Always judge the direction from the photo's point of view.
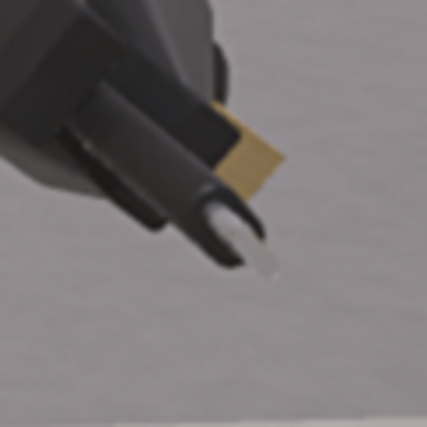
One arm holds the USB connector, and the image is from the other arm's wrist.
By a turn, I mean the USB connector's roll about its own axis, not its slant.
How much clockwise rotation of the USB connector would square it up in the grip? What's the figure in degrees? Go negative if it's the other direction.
-10.2
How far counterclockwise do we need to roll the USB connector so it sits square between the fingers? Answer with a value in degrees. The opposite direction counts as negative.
+10.2
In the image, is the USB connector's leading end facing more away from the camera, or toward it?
toward
